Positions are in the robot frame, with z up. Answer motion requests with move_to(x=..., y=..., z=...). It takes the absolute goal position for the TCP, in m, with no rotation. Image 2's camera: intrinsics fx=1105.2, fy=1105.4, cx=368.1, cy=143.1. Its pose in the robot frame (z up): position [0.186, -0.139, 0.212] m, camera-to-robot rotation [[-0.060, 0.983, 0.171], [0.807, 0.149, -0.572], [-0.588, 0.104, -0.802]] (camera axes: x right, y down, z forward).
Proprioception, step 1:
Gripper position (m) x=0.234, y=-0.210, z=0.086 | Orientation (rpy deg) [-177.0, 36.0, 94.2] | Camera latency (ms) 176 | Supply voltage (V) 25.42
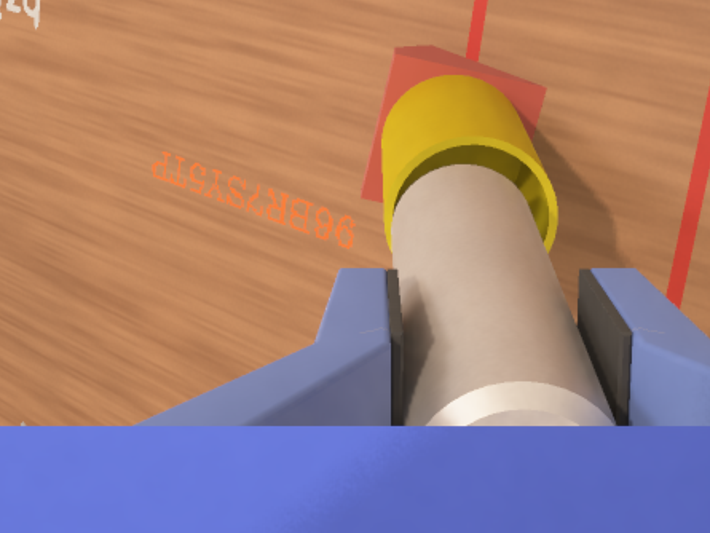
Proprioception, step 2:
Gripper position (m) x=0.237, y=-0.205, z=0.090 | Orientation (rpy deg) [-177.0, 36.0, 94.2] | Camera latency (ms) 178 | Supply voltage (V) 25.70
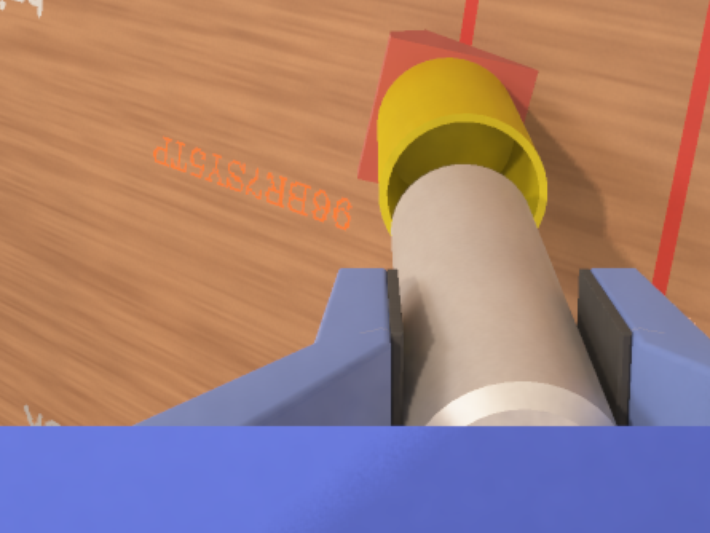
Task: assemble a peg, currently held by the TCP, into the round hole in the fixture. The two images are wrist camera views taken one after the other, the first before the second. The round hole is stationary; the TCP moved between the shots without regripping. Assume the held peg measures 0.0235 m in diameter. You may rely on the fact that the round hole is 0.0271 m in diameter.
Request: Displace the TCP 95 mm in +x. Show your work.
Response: Now at x=0.237, y=-0.205, z=0.090
Move by x=0.095, y=0.000, z=0.000
x: 0.237 + 0.095 = 0.332
y: -0.205 + 0.000 = -0.205
z: 0.090 + 0.000 = 0.090
Answer: move_to(x=0.332, y=-0.205, z=0.090)

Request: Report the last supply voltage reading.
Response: 25.70 V

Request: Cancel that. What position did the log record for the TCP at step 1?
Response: x=0.234, y=-0.210, z=0.086
